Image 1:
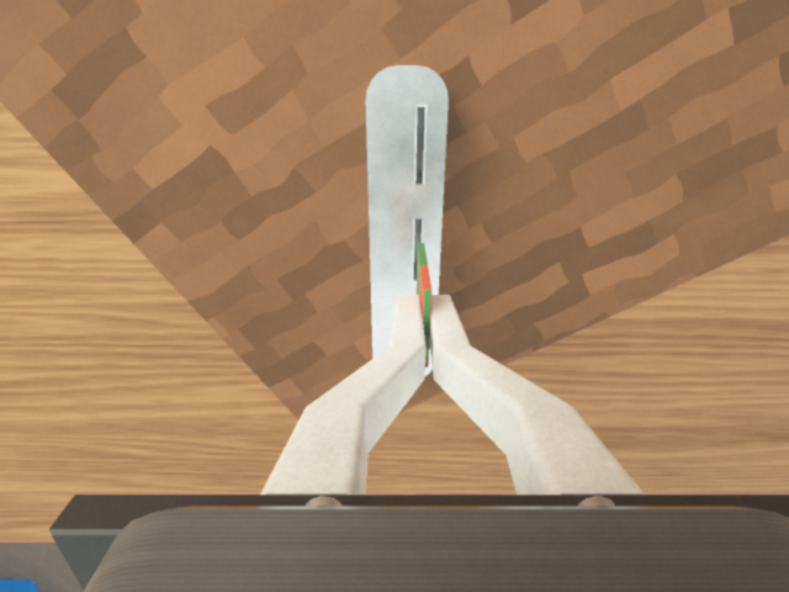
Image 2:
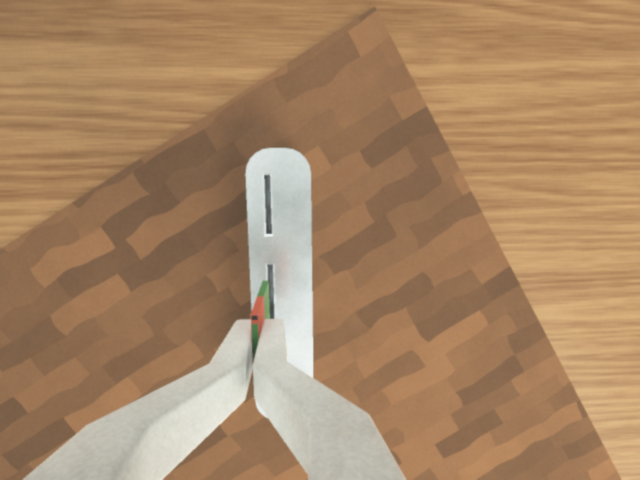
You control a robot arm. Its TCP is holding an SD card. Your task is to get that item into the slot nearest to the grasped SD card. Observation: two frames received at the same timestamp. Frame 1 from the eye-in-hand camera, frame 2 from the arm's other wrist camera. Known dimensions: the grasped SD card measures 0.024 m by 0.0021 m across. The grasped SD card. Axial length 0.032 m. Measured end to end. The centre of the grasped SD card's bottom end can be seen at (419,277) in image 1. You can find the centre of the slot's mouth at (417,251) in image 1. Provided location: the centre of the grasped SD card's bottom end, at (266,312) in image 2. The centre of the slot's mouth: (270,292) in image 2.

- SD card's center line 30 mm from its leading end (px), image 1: (425,326)
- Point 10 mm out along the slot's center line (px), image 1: (418,262)
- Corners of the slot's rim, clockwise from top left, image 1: (414,219), (421,219), (419,281), (413,281)
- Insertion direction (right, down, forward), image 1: [0.01, -0.46, 0.89]
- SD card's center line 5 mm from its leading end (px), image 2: (265,317)
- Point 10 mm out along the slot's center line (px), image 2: (269,300)
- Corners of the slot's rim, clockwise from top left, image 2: (267,264), (272,264), (274,319), (268,319)
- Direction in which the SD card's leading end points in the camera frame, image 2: [-0.06, -0.18, 0.98]
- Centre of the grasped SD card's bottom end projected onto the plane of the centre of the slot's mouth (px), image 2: (271,292)
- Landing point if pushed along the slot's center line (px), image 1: (417,252)
